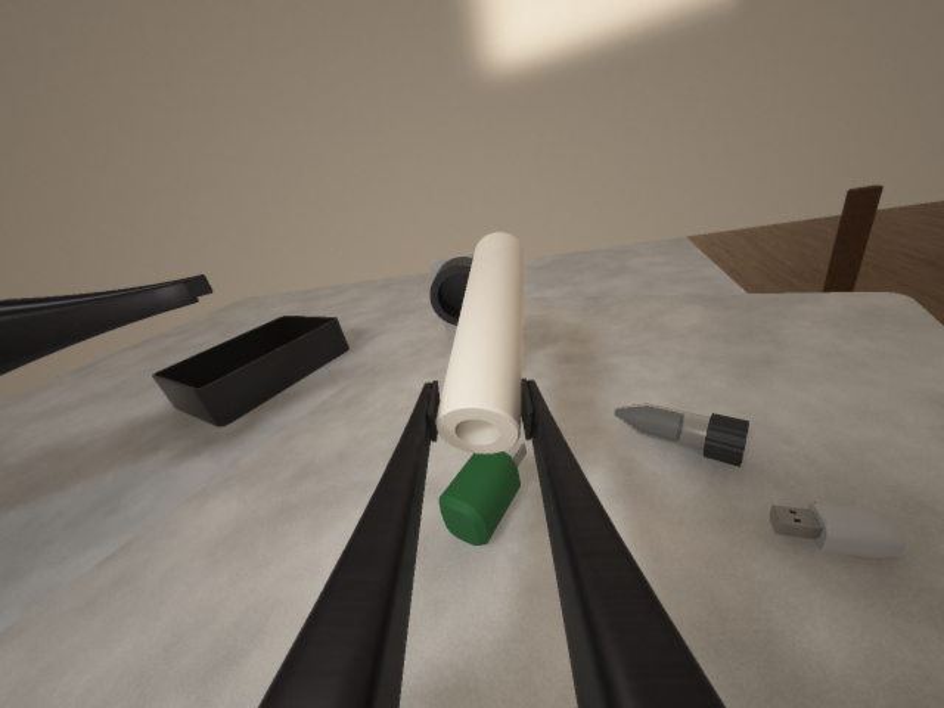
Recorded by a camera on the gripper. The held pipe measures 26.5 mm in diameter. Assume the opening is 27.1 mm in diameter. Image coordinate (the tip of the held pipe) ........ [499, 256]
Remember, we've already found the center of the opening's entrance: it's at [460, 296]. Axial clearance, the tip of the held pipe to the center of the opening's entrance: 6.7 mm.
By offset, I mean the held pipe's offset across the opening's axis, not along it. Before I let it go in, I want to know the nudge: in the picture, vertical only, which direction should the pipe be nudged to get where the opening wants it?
Down

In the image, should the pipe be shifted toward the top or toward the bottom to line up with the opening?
Toward the bottom

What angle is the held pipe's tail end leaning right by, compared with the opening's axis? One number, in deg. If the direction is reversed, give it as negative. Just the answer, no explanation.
-4.6

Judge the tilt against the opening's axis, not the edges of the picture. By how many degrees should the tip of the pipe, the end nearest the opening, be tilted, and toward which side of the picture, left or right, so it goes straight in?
4.6° to the left

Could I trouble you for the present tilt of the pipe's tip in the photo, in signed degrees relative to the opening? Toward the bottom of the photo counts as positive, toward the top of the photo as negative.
-17.2°
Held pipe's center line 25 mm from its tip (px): [496, 282]
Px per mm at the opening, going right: 1.7
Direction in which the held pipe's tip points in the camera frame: [0.12, -0.70, 0.71]
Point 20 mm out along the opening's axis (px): [458, 308]
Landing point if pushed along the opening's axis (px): [499, 253]
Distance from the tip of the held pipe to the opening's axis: 32.4 mm
